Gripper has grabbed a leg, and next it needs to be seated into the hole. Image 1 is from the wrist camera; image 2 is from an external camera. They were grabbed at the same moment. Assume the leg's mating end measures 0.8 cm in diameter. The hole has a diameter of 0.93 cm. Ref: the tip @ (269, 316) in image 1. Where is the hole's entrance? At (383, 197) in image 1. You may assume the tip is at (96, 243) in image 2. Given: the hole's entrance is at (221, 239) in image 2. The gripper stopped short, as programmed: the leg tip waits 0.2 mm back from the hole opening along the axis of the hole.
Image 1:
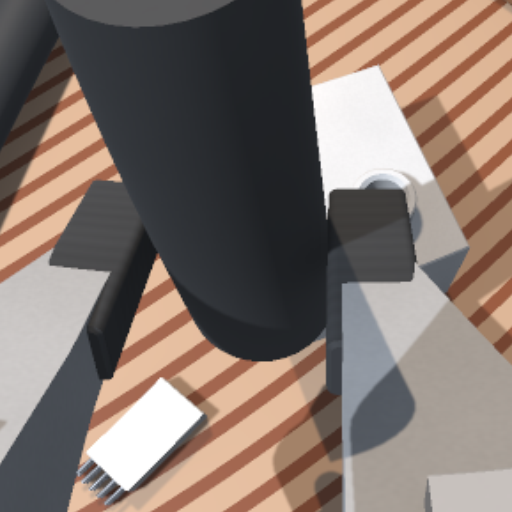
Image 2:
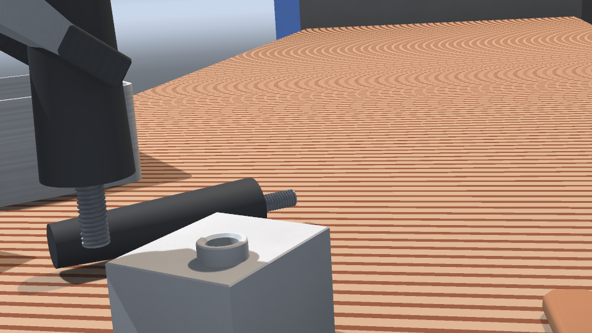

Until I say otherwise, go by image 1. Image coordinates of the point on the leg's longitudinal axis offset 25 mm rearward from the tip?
(258, 282)
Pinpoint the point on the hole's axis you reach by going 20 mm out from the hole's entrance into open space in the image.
(389, 156)
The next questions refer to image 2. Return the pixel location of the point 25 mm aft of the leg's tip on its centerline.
(85, 155)
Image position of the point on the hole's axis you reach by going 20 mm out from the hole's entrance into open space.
(215, 168)
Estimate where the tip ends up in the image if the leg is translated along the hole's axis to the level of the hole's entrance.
(96, 244)
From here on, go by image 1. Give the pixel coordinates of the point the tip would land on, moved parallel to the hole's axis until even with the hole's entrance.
(269, 316)
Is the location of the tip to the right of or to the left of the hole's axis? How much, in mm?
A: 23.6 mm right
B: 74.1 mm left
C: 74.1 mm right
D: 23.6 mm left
D
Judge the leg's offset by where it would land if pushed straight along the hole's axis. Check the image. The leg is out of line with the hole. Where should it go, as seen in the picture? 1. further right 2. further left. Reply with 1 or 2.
1
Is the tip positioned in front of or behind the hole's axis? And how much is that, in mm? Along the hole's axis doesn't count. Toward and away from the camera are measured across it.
25.8 mm in front
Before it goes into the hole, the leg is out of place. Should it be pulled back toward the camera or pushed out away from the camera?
Pushed out
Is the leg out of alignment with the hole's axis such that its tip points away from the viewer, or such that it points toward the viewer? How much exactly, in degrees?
0°
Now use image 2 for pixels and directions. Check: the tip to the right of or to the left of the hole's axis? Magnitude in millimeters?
33.8 mm left
